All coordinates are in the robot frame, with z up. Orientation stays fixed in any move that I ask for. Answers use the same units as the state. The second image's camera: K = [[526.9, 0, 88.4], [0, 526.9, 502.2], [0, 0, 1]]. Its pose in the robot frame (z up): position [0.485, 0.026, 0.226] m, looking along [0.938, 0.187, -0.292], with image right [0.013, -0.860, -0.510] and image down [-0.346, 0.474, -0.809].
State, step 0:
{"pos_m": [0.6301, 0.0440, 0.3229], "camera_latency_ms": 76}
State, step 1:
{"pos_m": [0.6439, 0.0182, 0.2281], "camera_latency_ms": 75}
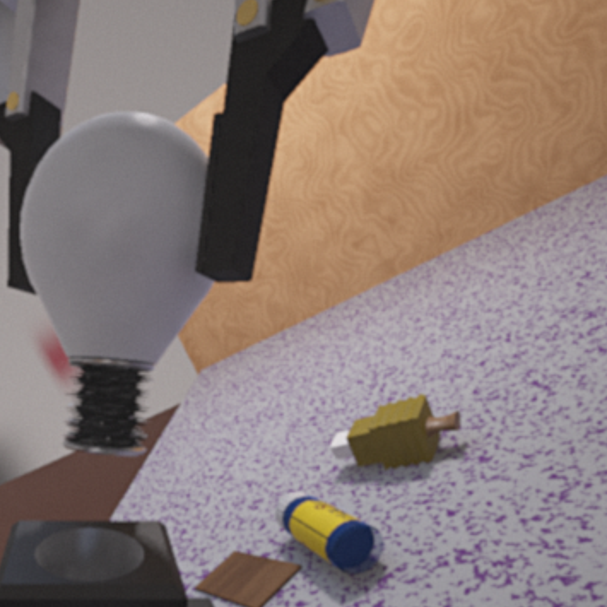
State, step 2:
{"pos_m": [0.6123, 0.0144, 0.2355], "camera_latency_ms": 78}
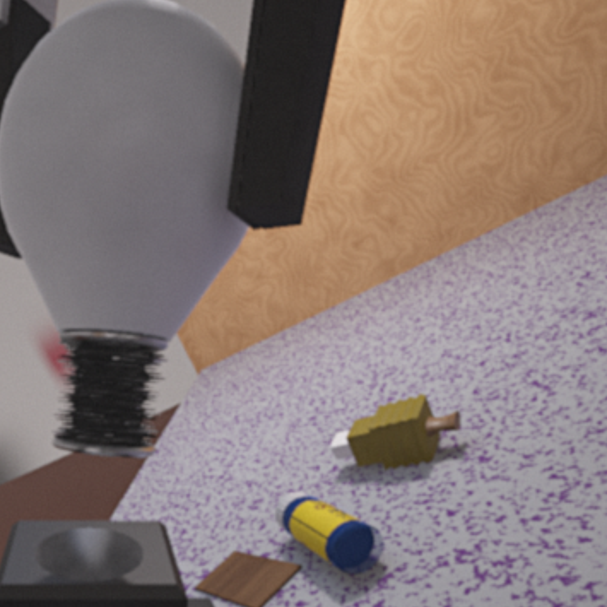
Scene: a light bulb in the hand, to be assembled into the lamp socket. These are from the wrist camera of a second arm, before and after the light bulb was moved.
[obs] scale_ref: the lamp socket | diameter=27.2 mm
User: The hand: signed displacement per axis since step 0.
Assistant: [-0.0178, -0.0296, -0.0874]

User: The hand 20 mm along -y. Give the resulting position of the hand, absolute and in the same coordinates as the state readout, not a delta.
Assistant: [0.6123, -0.0056, 0.2355]

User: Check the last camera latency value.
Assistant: 78 ms
